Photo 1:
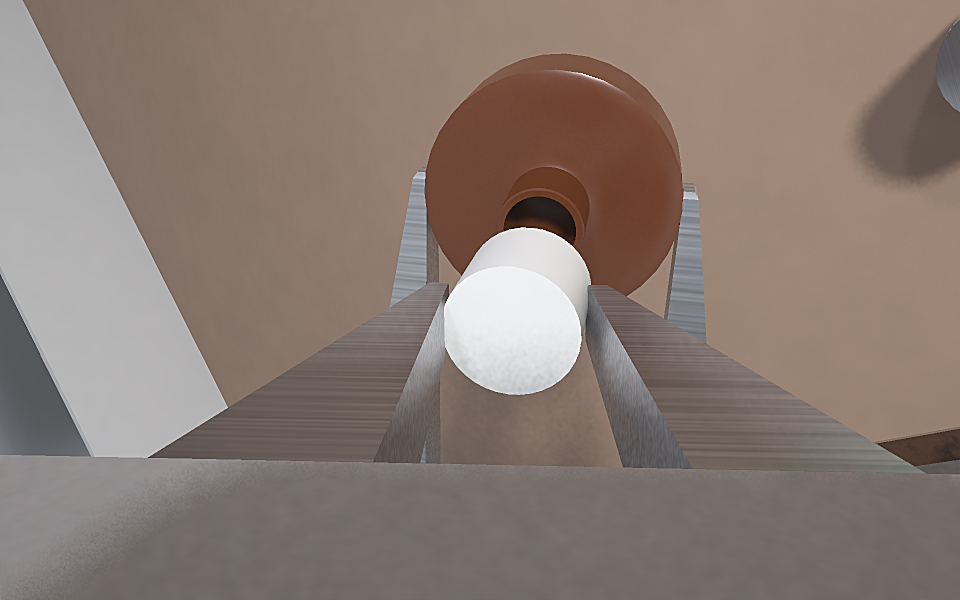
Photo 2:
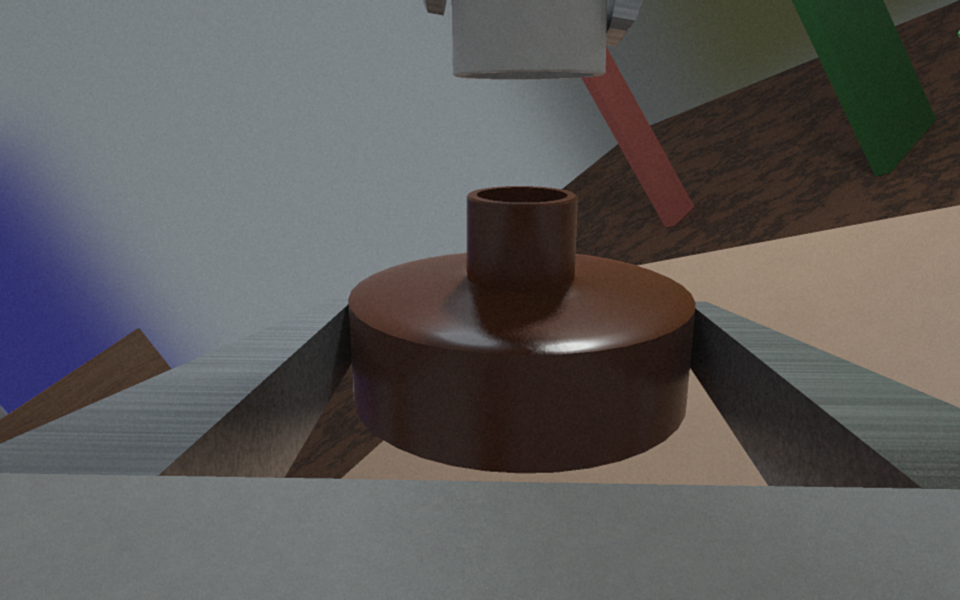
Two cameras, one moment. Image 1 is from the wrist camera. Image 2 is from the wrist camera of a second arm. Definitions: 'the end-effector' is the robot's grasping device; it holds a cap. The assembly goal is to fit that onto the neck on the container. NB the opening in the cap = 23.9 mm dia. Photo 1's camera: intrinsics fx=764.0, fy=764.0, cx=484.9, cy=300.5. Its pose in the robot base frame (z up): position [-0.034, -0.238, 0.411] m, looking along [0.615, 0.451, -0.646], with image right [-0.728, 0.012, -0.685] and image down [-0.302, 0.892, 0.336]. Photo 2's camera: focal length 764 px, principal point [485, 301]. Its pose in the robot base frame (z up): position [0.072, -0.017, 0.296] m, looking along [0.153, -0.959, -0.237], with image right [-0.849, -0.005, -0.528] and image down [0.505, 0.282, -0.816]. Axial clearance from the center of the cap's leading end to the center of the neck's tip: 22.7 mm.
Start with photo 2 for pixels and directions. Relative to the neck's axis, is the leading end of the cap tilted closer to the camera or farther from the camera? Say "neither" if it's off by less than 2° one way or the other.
closer
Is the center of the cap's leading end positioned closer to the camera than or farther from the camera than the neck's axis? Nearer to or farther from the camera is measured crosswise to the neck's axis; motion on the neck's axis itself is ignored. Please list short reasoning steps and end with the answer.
Photo 2: leading end at [528, 75], neck at [521, 194]
Photo 1: leading end at [528, 286], neck at [539, 231]
Let g be the gap along the axis, d the offset away from photo 2's camera, and s the offset to the right in photo 2
s ≈ 0.9 mm
In photo 2 it looks 21.7 mm out along the axis: 0.99 g + 0.17 d = 21.7
In photo 1 it looks 12.5 mm out along the axis: 0.41 g - 0.89 d - 0.22 s = 12.5
Solving: g = 22.6 mm, d = -3.9 mm
Final answer: closer
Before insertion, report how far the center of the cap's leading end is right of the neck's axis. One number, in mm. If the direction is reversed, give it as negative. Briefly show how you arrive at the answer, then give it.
Leading end at [528, 75], neck at [521, 194]
Gap along the axis ≈ 22.7 mm
Pushed straight on, it lands at [526, 198]
Its miss has a component of 4.6 px right
Scale that way ≈ 5.11 px/mm
Offset = 4.6 / 5.11 = 0.9 mm
Final answer: 0.9
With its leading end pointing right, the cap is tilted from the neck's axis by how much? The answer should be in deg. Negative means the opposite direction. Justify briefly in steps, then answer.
Leading end at [528, 75]
10 mm back along its center line: [528, 18]
If it were straight, that would be at [529, 17]
The difference has a component of 0.7 px left
At about 5.53 px/mm, that's 0.7 / 5.53 = 0.1 mm
Its back end leans asin(0.1 / 10) = 1° that way, so its leading end points right
Final answer: 1
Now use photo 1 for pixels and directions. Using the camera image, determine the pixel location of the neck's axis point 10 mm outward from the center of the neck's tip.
[533, 247]
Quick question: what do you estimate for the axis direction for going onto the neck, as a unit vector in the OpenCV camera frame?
[0.20, -0.46, 0.86]
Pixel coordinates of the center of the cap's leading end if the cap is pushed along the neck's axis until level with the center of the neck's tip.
[542, 246]
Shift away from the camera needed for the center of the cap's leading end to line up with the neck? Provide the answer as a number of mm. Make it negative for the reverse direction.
-3.6
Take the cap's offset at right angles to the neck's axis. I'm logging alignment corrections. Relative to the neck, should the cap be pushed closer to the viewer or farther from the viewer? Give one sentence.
It should be pushed closer to the viewer.
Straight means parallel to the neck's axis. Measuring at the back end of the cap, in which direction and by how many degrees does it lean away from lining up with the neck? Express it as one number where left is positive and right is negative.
+2°
